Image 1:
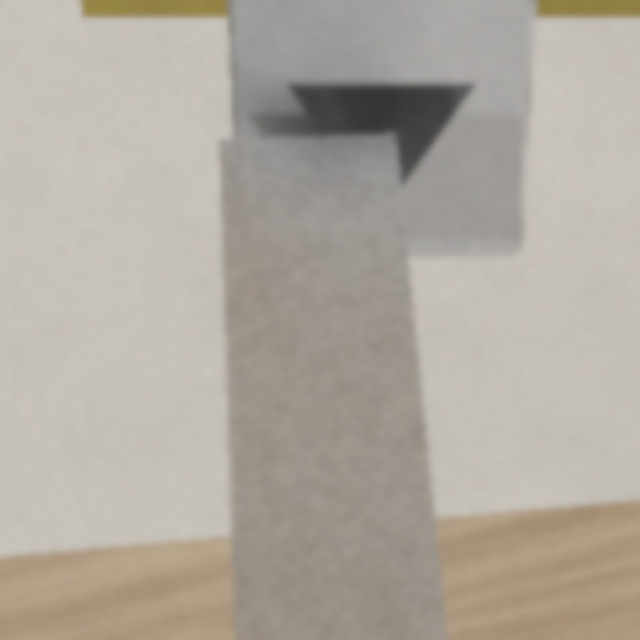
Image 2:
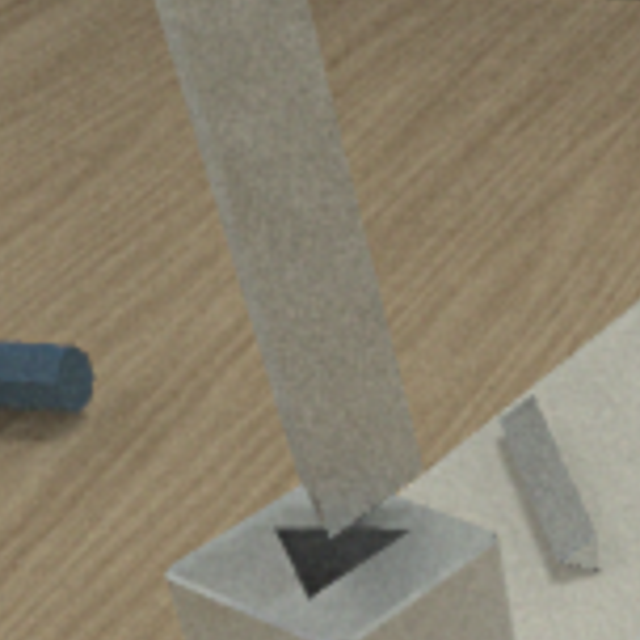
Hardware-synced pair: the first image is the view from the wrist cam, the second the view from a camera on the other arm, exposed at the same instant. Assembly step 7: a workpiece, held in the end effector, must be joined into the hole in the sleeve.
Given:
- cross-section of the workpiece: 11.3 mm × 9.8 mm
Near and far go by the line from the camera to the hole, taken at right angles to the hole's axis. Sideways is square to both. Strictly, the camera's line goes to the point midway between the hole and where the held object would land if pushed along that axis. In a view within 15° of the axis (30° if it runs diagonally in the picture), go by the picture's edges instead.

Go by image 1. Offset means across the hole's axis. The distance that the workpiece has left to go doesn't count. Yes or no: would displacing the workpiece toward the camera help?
Yes
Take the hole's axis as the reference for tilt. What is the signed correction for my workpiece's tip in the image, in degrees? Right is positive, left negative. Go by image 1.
3°
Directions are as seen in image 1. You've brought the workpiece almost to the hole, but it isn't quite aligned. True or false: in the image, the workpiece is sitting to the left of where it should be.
True
